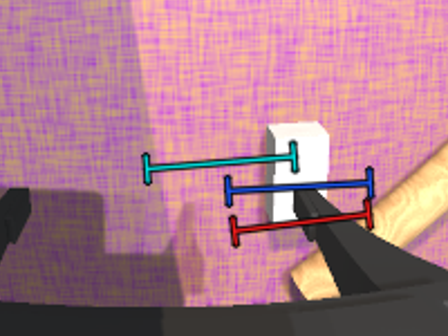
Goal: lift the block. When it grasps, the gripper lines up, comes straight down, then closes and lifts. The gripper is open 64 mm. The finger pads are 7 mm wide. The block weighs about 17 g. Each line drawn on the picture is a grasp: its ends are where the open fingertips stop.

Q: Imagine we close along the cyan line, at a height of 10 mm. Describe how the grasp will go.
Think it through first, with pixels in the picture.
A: Open fingertips: (146, 168) and (294, 156)
Way in: a finger hits the block at (302, 157).
Answer: A finger hits the block on the way in.
